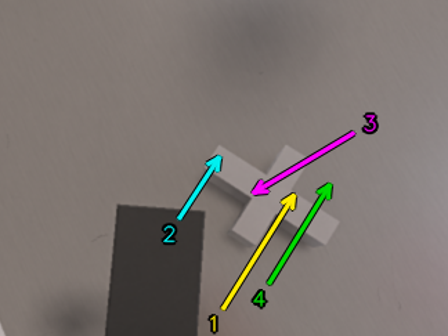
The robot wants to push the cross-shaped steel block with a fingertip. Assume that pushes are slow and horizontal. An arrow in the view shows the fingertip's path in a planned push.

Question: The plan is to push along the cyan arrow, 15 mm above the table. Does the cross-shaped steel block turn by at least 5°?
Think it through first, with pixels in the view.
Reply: The push goes from (179, 218) to (218, 157).
In the view, it goes mostly up.
The center of mass is at (267, 197).
The push's line passes left of the center of mass.
Pushing up, left of the center of mass, turns it clockwise.
Answer: Yes.
